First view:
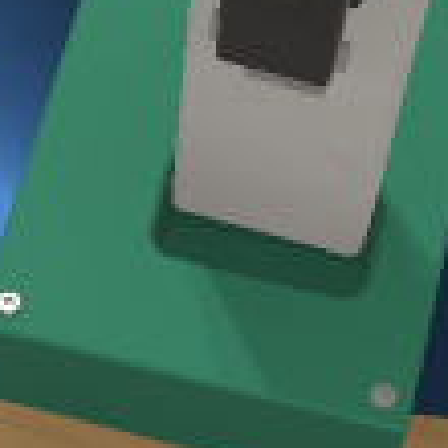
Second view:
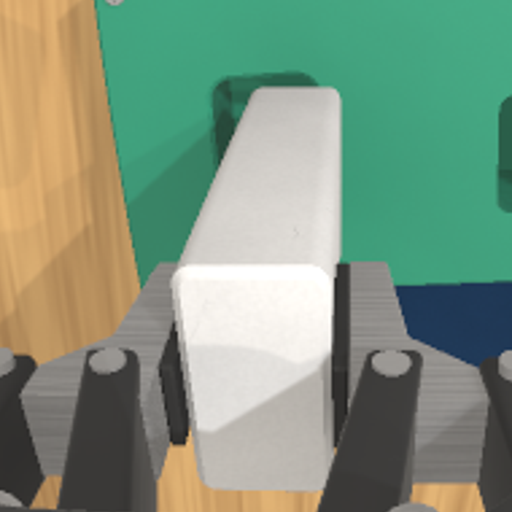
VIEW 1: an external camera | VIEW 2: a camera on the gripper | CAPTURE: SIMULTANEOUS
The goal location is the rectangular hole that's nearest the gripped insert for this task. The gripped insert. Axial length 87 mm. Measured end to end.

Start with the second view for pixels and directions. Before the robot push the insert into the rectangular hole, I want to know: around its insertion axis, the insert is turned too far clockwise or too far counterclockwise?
Too far clockwise
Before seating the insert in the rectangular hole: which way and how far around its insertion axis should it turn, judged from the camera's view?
counterclockwise 2.6°
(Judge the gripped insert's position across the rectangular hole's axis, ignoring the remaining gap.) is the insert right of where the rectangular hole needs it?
yes
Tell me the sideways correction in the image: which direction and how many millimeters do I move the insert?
Left, 6 mm
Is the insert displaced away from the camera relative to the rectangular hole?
No
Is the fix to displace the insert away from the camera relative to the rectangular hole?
Yes
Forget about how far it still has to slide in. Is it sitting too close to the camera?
Yes
